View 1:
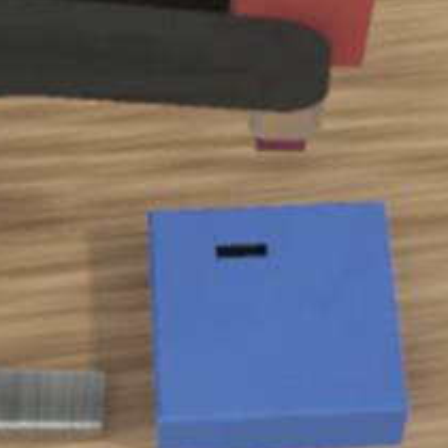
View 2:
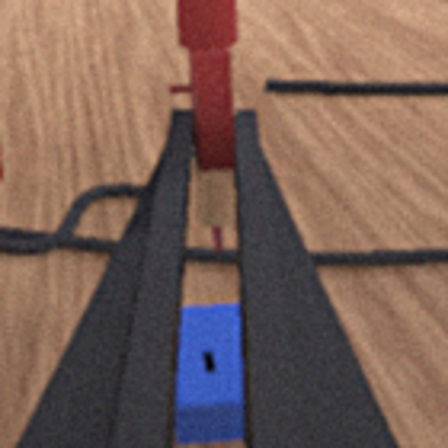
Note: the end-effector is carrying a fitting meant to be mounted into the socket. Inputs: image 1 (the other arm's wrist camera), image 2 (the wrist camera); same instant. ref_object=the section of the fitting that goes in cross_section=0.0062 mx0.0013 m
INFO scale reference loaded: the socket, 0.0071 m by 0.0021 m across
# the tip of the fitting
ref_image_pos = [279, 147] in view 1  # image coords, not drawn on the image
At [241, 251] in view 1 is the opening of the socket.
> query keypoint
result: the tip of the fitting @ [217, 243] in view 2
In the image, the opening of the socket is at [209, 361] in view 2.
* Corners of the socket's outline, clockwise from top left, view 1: [215, 245], [266, 243], [267, 256], [216, 258]
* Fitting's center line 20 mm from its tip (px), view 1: [295, 39]
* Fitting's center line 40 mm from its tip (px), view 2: [208, 44]
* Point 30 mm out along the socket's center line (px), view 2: [210, 241]
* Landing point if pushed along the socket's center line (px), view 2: [215, 348]
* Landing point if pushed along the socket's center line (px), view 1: [273, 261]
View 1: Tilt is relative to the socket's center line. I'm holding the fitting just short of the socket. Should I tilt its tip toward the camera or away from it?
Away from the camera.
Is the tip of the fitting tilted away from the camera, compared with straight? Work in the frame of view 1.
No
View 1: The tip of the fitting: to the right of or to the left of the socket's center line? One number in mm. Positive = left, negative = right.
-4.3
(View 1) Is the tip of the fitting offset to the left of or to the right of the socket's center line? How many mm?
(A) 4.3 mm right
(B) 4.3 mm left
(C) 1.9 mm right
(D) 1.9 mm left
A
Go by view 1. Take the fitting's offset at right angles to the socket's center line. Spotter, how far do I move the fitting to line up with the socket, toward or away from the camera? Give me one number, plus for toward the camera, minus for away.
-1.4 mm
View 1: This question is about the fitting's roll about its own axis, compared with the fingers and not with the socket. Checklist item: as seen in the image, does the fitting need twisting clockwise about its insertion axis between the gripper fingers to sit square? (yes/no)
Yes
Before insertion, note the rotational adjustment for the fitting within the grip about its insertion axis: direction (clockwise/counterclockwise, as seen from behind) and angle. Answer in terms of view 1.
Clockwise, 8°
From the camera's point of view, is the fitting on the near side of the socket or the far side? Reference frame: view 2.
The far side.
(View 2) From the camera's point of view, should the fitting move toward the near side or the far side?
Toward the near side.
